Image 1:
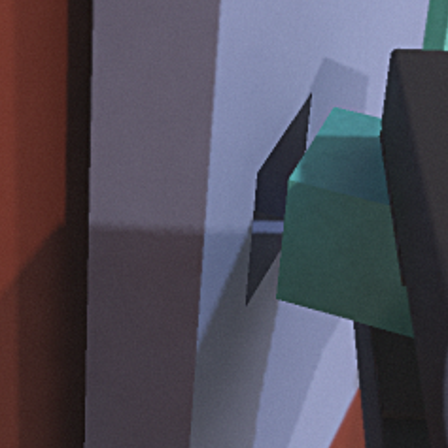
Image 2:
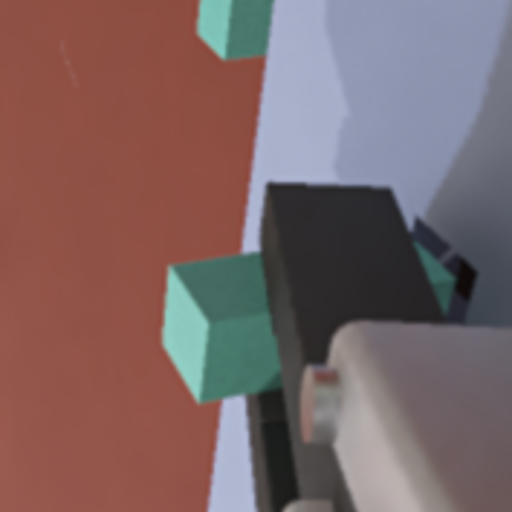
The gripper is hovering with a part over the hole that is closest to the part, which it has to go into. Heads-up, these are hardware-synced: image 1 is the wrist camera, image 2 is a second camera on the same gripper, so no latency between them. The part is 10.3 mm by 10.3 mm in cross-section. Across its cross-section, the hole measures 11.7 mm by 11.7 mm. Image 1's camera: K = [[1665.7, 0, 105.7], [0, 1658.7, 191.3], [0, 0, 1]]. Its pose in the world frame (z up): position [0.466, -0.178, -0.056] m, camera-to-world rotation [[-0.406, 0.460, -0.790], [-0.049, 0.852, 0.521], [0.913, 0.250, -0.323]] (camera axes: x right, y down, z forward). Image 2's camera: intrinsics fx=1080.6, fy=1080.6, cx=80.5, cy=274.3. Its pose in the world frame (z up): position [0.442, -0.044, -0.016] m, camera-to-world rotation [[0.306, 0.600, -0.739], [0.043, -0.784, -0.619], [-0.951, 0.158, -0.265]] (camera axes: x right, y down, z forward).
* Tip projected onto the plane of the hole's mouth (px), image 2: (433, 289)
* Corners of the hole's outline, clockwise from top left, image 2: (415, 214), (478, 271), (453, 360), (395, 299)

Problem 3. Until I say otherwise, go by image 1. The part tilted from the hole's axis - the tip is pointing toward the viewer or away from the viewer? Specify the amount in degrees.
1° toward
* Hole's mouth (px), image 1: (278, 199)
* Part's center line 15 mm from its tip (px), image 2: (293, 314)
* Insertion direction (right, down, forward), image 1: [-0.91, -0.25, 0.32]
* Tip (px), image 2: (418, 292)
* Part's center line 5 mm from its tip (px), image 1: (373, 219)
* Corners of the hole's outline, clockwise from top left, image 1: (312, 91), (297, 221), (244, 308), (257, 172)
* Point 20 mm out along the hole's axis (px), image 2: (268, 317)
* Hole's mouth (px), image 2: (434, 286)
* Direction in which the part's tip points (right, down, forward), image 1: [-0.92, -0.25, 0.31]

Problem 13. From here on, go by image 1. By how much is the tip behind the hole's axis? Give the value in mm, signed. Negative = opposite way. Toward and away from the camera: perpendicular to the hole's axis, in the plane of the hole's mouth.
-0.2
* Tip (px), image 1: (305, 202)
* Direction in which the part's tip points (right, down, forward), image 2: [0.95, -0.15, 0.26]
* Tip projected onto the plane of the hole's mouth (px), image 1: (279, 195)
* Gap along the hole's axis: 1.9 mm
